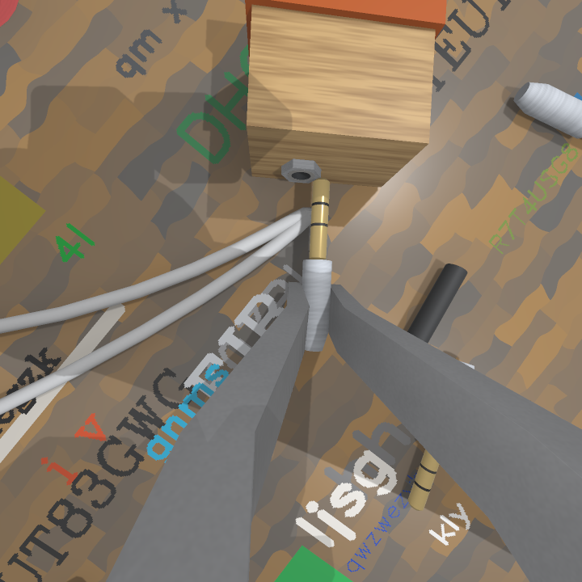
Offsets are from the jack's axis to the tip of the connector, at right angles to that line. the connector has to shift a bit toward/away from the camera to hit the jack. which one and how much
toward, 2.9 mm
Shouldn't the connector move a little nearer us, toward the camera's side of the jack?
Yes
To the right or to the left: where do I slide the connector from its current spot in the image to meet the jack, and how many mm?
To the left, 7.5 mm
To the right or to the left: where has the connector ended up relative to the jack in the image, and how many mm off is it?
To the right, 7.5 mm
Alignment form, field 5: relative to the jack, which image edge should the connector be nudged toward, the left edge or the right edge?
Left edge
